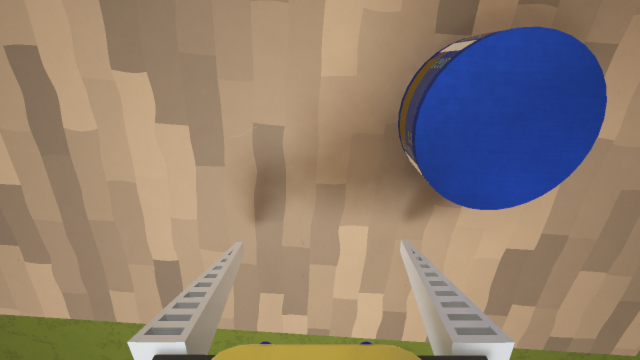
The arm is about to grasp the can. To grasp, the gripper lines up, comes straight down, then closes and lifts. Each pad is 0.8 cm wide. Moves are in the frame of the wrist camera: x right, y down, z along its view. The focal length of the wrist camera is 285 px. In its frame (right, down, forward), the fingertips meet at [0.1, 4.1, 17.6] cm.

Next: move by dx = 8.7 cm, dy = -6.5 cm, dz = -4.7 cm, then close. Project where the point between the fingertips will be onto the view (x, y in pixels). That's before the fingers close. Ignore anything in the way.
[512, 128]

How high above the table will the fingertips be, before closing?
3.8 cm

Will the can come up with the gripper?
No

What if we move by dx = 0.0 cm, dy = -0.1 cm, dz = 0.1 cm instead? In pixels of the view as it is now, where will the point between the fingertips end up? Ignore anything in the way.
[321, 243]

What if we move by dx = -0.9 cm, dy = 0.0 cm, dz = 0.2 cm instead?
[307, 245]

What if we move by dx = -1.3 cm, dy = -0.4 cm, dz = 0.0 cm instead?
[300, 240]

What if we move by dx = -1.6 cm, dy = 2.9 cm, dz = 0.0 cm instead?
[295, 293]
